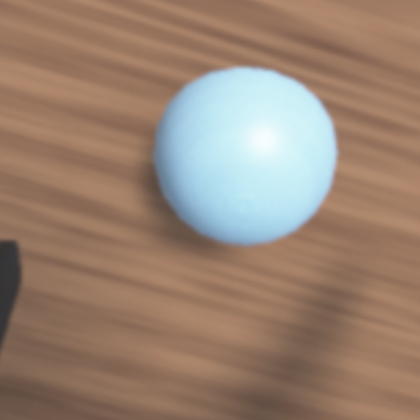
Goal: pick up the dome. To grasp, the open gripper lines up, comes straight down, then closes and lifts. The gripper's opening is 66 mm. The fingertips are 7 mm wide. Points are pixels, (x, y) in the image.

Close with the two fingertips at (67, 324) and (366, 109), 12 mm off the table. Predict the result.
It slips out of the fingers as they lift.
